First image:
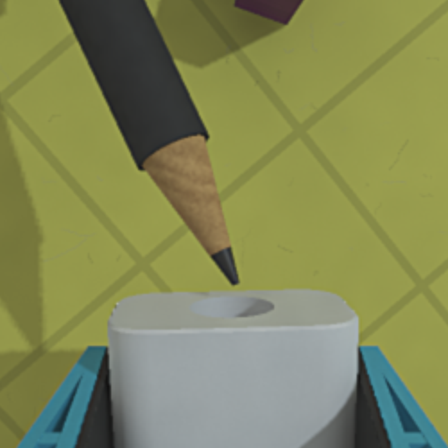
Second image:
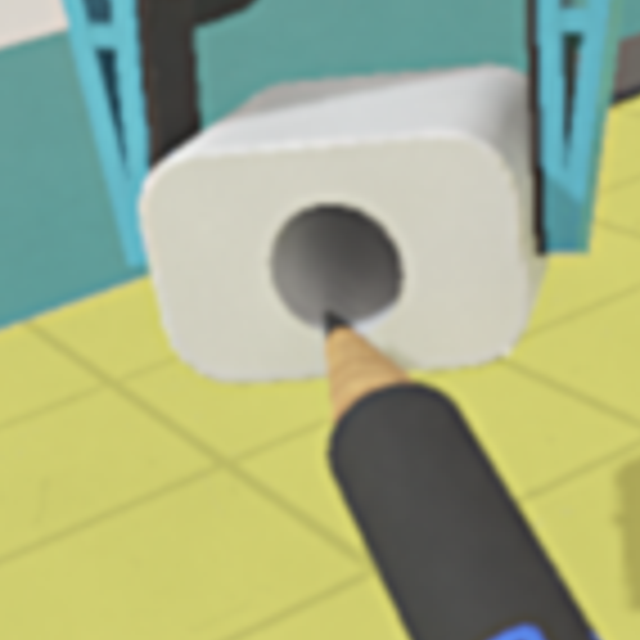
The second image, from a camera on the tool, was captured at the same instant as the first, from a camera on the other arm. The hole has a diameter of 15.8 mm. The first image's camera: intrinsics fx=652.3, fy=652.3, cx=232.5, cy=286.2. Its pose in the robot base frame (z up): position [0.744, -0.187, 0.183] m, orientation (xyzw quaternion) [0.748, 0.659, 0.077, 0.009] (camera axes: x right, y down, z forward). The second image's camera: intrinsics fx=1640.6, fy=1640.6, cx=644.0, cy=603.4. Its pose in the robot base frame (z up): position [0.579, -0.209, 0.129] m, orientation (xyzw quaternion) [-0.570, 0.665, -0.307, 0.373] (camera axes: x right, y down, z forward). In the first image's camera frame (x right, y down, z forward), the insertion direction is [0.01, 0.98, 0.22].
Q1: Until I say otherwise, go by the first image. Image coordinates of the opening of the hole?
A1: (231, 306)

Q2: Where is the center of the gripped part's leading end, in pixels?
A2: (236, 284)

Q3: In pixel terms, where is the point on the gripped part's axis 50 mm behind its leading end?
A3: (125, 50)

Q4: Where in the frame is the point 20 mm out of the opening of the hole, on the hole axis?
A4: (230, 197)

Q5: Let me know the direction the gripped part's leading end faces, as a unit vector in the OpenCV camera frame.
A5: [0.43, 0.90, -0.03]

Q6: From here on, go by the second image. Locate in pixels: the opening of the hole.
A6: (336, 270)

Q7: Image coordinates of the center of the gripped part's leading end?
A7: (328, 316)

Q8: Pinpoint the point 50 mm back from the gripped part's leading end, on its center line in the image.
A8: (464, 568)

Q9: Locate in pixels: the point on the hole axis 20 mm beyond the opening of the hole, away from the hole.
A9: (297, 322)

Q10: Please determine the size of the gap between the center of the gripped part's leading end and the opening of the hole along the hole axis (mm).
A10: 3.1 mm

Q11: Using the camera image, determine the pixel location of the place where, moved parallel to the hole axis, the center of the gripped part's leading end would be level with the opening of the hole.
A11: (334, 308)

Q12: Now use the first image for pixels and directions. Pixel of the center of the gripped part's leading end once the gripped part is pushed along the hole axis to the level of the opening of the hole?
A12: (236, 300)

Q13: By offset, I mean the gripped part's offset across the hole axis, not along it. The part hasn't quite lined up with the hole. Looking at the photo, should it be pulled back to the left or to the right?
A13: It should be pulled back to the left.

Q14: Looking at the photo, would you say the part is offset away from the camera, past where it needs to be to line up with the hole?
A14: Yes

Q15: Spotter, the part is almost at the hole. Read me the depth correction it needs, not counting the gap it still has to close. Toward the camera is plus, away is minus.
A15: +4.5 mm

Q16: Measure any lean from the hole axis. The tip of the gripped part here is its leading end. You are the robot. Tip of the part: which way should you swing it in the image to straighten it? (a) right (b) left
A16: b

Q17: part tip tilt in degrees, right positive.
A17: 25

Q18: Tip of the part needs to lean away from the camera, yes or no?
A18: Yes
